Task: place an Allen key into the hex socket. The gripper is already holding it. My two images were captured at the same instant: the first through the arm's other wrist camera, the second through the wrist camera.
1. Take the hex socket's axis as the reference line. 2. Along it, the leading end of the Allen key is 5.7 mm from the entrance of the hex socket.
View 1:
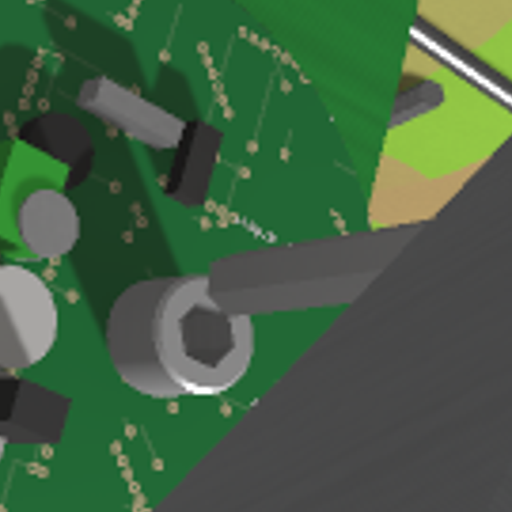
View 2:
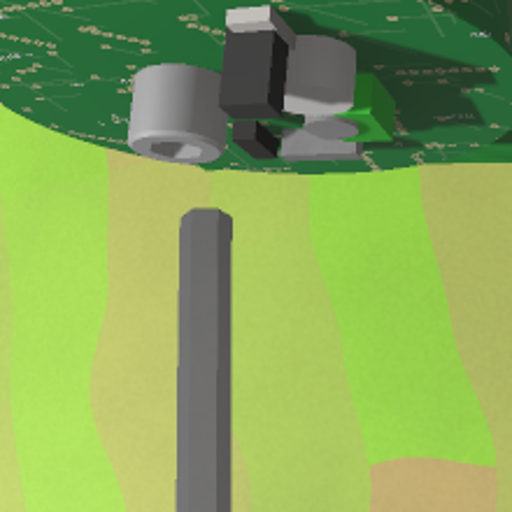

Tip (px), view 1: x=232, y=284
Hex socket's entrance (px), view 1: x=207, y=333
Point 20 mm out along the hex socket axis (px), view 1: x=376, y=316
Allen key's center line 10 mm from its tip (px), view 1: x=301, y=275
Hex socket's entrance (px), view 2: x=175, y=150
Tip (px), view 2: x=206, y=214
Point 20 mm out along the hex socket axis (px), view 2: x=153, y=359
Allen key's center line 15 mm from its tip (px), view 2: x=204, y=370
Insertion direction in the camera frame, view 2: [0.08, -0.99, 0.13]
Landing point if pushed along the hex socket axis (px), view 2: x=211, y=157
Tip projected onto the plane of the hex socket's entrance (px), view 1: x=188, y=290
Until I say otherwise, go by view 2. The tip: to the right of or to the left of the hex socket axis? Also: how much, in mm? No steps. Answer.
4 mm right
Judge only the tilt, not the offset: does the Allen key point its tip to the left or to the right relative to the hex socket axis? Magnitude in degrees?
5 degrees left
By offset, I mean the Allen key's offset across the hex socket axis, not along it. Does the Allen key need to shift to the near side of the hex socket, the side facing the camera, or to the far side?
near
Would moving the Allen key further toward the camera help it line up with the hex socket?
Yes
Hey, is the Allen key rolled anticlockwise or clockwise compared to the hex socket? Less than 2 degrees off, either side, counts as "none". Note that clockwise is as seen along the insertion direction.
Clockwise
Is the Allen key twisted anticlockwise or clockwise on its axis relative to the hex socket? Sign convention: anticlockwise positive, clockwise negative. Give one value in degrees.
-22
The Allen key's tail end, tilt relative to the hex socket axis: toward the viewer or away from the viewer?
Toward
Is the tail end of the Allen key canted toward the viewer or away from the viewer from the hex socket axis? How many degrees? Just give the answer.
6 degrees toward
